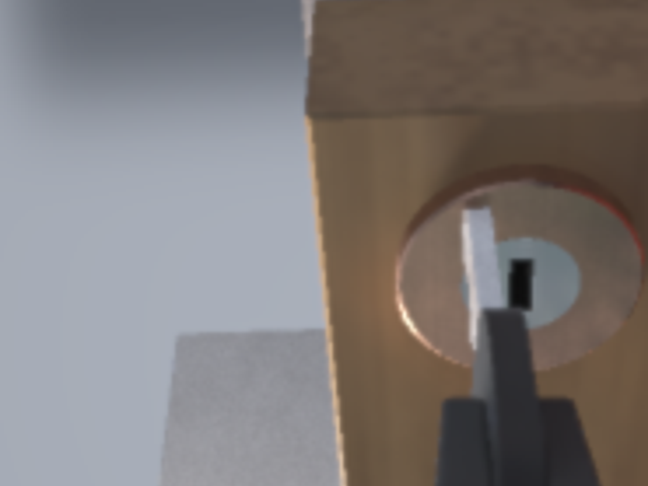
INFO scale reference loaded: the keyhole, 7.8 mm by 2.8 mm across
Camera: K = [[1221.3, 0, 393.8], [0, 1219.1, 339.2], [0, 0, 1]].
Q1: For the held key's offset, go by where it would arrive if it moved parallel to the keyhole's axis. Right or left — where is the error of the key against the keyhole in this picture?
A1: Left
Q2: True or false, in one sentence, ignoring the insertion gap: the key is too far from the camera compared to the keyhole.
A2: False, it is not too far from the camera.
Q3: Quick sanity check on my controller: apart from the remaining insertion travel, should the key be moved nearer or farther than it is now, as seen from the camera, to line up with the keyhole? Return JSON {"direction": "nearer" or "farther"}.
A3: {"direction": "farther"}
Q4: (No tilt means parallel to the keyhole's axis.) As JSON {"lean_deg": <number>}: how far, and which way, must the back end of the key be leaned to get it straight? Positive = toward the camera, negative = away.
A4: {"lean_deg": 2}
